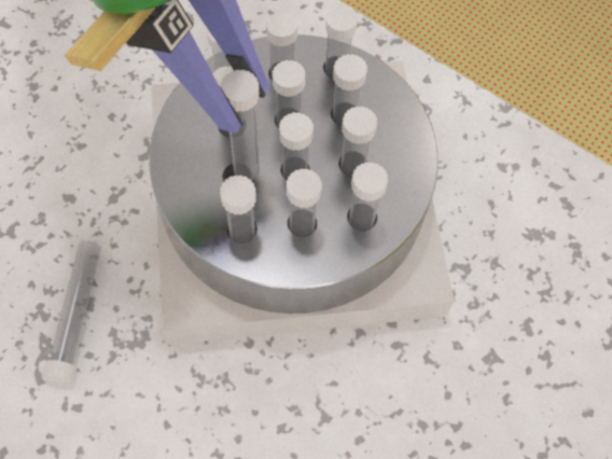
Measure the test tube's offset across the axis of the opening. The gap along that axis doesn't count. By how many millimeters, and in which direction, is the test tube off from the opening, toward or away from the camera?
2 mm toward the camera

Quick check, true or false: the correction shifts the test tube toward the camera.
False

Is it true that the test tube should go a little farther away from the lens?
Yes

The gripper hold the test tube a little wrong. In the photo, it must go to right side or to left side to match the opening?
Left side

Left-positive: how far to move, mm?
6 mm
